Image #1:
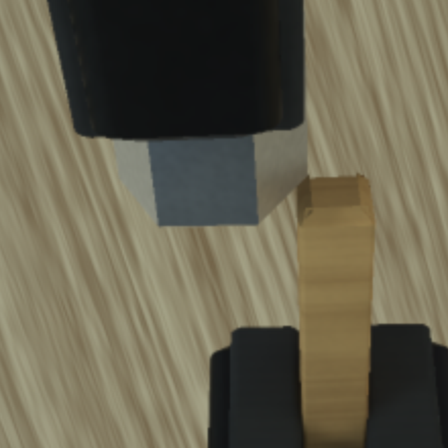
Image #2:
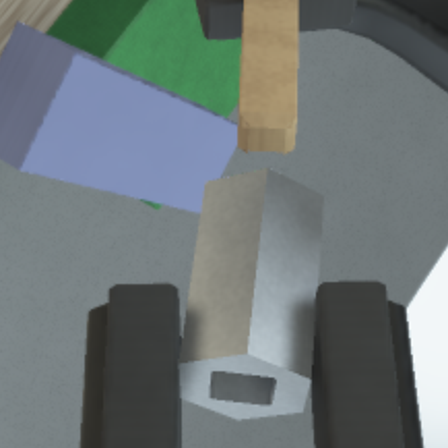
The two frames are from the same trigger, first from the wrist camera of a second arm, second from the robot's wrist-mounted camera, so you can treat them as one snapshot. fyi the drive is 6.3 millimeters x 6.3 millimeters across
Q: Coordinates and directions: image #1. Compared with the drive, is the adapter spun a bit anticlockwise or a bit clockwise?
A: clockwise
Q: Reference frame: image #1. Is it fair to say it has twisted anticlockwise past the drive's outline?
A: No
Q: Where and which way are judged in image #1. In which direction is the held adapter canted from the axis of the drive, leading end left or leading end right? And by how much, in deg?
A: 0 deg
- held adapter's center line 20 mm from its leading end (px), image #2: [245, 361]
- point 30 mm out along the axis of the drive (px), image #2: [259, 391]
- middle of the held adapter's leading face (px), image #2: [262, 206]
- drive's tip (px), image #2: [266, 139]
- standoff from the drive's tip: 1.7 mm
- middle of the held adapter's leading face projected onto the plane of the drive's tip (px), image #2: [262, 194]
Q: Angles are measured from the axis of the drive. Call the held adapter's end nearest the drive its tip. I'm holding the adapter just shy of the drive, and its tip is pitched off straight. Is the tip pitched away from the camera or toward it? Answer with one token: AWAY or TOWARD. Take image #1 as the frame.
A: TOWARD
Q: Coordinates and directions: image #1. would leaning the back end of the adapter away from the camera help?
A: no
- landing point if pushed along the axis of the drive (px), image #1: [215, 196]
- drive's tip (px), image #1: [335, 191]
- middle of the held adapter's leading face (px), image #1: [213, 179]
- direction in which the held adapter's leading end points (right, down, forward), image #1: [0.02, 0.76, 0.65]
